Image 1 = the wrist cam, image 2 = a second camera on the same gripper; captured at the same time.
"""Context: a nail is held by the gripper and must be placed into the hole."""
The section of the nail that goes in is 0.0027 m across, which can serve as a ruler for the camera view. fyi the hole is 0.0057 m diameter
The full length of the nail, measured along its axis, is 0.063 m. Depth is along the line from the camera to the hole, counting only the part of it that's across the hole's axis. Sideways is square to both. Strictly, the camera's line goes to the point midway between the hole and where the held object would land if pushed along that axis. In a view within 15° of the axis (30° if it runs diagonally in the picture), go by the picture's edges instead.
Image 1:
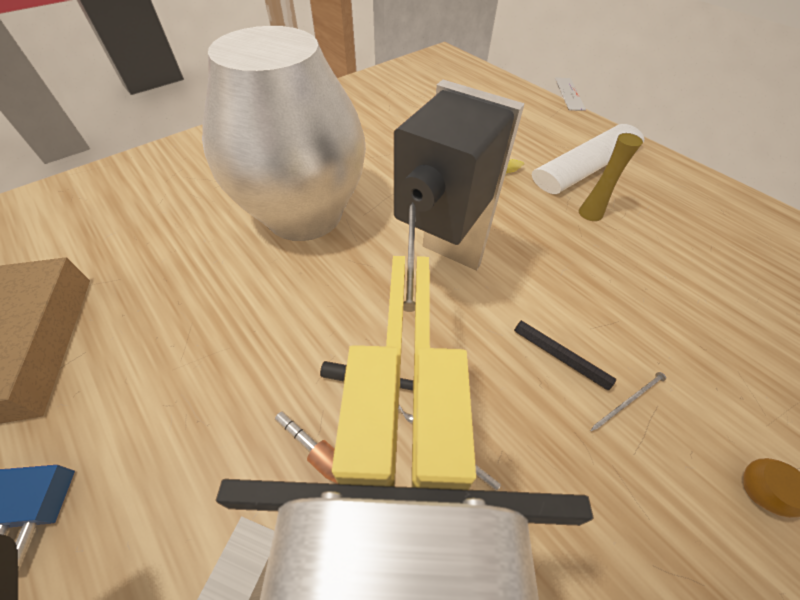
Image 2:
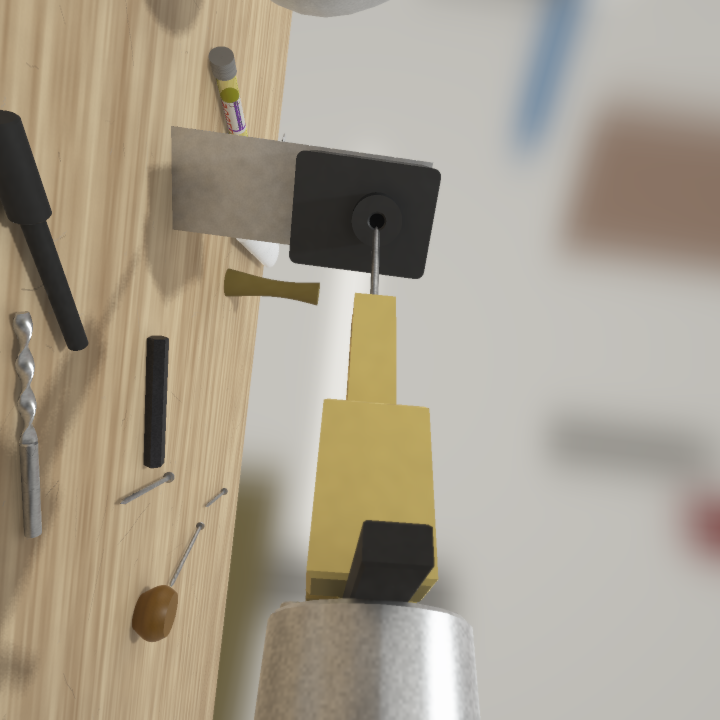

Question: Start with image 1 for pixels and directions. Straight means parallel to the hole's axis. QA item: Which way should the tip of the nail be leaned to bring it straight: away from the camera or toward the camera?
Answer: The tip should be leaned 17.8° toward the camera.

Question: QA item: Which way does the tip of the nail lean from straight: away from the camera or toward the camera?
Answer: The tip leans 17.8° away from the camera.

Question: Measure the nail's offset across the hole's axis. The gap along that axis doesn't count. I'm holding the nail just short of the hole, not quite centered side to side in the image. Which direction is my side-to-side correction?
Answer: Leftward.

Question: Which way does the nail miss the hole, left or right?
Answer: right

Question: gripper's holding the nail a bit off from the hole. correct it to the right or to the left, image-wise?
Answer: to the left

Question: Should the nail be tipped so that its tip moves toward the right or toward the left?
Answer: Its tip should move toward the right.

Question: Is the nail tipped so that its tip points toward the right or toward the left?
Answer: Its tip points toward the left.

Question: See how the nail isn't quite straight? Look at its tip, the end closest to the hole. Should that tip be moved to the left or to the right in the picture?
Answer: Right
